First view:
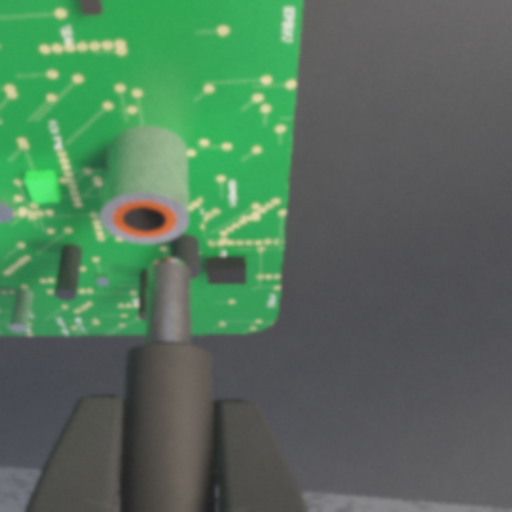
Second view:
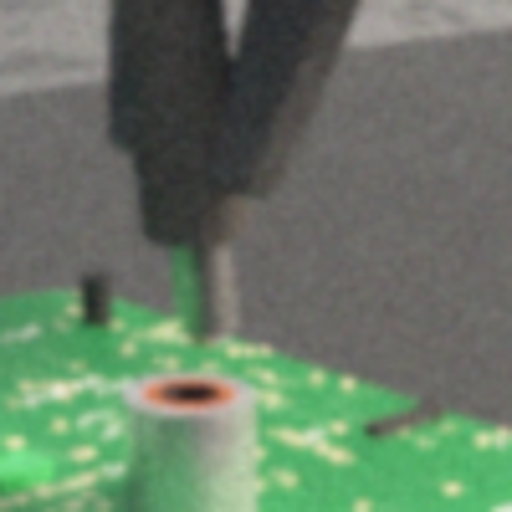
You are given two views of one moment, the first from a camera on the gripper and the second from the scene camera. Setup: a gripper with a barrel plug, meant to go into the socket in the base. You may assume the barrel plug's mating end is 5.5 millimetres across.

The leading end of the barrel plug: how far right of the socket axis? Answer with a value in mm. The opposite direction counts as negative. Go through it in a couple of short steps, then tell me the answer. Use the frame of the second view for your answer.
Tip at (209, 338), socket at (189, 393)
Gap along the axis ≈ 6.5 mm
Pushed straight in, it lands at (210, 404)
Its miss has a component of 21.0 px right
Scale that way ≈ 10.7 px/mm
Offset = 21.0 / 10.7 = 2.0 mm
Answer: 2.0

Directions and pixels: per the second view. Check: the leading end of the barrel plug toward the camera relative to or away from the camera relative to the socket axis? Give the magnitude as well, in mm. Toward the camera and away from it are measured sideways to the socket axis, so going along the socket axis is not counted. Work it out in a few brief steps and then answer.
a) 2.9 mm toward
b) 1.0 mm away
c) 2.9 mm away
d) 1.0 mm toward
The second view: tip at (209, 338), socket at (189, 393)
The first view: tip at (169, 264), socket at (144, 219)
Let g be the gap along the axis, d the offset away from the second view's camera, and s the offset to the right in the second view
s ≈ 2.0 mm
In the second view it looks 5.2 mm out along the axis: 0.95 g + 0.33 d = 5.2
In the first view it looks 3.5 mm across the axis (right is positive): -0.82 d + 0.57 s = 3.5
Solving: g = 6.5 mm, d = -2.9 mm
Answer: a

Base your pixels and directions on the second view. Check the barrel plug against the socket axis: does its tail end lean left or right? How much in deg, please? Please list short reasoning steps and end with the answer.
Tip at (209, 338)
30 mm back along its center line: (173, 33)
If it were straight, that would be at (207, 24)
The difference has a component of 34.5 px left
At about 11.15 px/mm, that's 34.5 / 11.15 = 3.1 mm
Its tail end leans asin(3.1 / 30) = 6° that way, so its tip points right
Answer: Left, 6°

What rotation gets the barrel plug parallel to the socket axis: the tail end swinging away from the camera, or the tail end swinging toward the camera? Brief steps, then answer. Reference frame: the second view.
If it were straight, the barrel plug would be seen about 72° from end-on
It's seen about 67° from end-on
Its tail end leans 72 - 67 = 5° toward the camera, so its tip points away from the camera
Answer: Away
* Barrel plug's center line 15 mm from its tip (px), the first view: (168, 394)
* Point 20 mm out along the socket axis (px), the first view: (137, 372)
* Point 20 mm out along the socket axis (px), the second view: (187, 190)
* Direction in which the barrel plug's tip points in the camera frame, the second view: [0.03, 0.87, 0.48]
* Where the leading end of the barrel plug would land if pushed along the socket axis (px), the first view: (169, 220)

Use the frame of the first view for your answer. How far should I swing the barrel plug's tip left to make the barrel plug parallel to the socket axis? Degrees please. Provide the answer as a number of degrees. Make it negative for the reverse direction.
0
